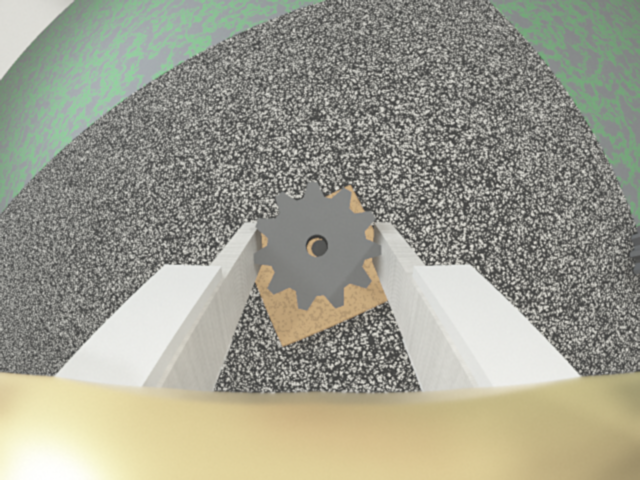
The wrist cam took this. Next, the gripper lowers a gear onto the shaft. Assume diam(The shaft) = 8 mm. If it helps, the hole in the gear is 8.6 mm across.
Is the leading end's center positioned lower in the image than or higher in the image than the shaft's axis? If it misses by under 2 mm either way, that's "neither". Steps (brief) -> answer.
Leading end at [317, 248], shaft at [319, 248]
Gap along the axis ≈ 7.4 mm
Pushed straight on, it lands at [319, 250]
Its miss has a component of 2.5 px down in the image
Scale that way ≈ 2.15 px/mm
Offset = 2.5 / 2.15 = 1.2 mm
So: neither

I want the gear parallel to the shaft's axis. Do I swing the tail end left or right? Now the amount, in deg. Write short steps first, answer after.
Leading end at [317, 248]
10 mm back along its center line: [316, 246]
If it were straight, that would be at [312, 244]
The difference has a component of 4.3 px right
At about 2.44 px/mm, that's 4.3 / 2.44 = 1.8 mm
Its tail end leans asin(1.8 / 10) = 10° that way, so its leading end points left
So: Left, 10°

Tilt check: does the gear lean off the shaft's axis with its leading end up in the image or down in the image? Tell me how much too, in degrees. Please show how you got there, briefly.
Leading end at [317, 248]
10 mm back along its center line: [316, 246]
If it were straight, that would be at [312, 244]
The difference has a component of 2.2 px down in the image
At about 2.45 px/mm, that's 2.2 / 2.45 = 0.9 mm
Its tail end leans asin(0.9 / 10) = 5° that way, so its leading end points up in the image
So: Up, 5°
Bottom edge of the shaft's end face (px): [319, 256]
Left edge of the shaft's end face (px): [311, 248]
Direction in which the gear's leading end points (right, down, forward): [0.00, 0.10, 0.99]
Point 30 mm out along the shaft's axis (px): [305, 235]
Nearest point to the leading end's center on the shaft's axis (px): [316, 245]
